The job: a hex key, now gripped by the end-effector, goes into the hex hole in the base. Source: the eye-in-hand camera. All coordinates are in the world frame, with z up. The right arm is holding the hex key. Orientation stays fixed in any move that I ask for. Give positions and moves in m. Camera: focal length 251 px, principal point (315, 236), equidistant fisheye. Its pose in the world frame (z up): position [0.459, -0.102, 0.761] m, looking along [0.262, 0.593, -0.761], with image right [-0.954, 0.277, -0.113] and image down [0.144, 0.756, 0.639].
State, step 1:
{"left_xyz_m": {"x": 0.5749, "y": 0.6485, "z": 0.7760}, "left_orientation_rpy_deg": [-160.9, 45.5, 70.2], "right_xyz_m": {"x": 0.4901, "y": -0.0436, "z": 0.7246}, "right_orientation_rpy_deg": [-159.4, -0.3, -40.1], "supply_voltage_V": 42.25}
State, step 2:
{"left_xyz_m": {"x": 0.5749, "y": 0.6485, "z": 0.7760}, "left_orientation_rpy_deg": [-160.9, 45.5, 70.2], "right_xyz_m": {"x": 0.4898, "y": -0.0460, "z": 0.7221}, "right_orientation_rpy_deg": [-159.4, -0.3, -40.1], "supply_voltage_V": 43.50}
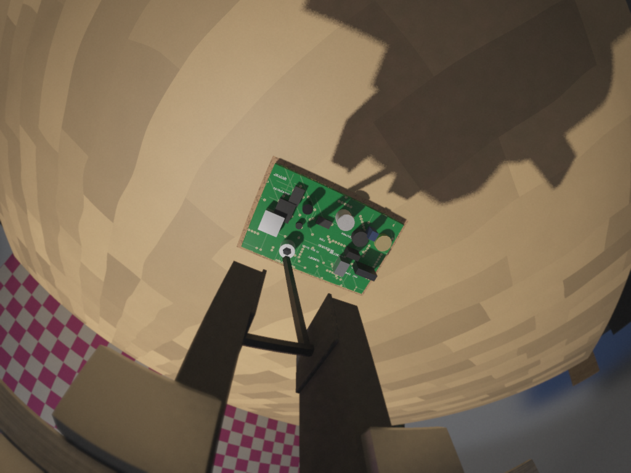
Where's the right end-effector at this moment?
{"x": 0.4898, "y": -0.0460, "z": 0.7221}
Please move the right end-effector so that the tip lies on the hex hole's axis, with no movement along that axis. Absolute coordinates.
{"x": 0.4899, "y": -0.0460, "z": 0.7221}
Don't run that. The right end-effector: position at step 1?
{"x": 0.4901, "y": -0.0436, "z": 0.7246}
